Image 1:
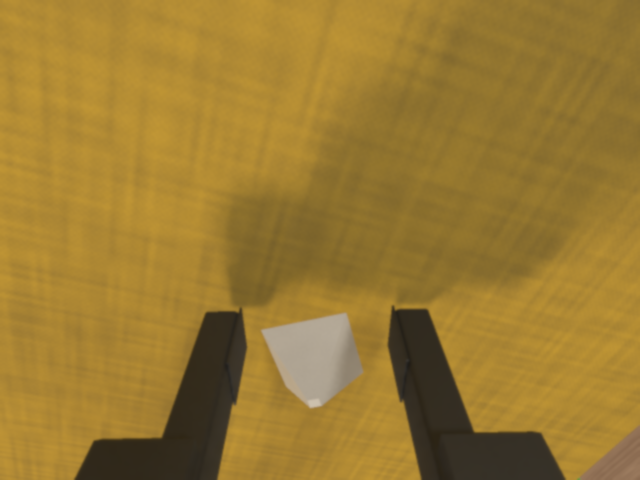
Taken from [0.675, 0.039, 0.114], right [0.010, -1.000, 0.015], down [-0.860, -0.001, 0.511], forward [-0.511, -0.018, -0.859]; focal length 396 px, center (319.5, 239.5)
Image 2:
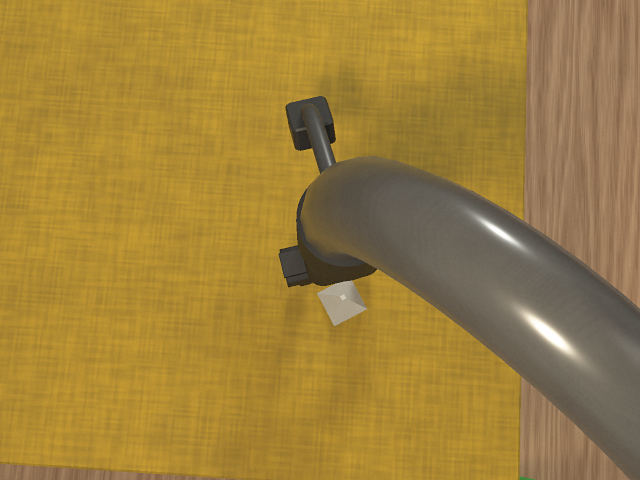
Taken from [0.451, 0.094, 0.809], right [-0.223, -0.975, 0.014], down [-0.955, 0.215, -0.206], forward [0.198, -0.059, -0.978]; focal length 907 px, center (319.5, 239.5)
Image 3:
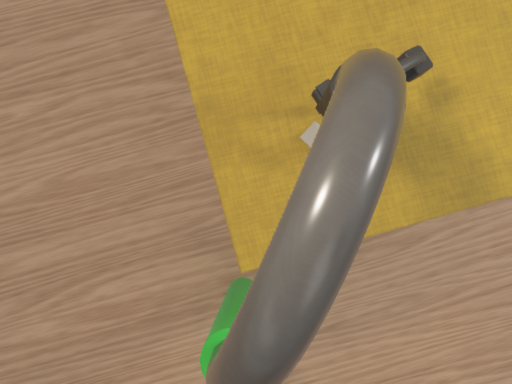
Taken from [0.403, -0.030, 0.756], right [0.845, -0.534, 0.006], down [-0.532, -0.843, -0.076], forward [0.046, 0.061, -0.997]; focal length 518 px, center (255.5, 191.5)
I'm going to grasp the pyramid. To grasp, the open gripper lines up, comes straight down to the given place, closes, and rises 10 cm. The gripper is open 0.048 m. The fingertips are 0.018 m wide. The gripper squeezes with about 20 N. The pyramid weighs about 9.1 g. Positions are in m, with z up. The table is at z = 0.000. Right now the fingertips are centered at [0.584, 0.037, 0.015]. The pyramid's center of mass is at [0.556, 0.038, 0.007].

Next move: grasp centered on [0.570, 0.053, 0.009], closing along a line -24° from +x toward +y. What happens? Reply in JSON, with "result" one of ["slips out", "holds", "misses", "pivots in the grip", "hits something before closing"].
{"result": "slips out"}
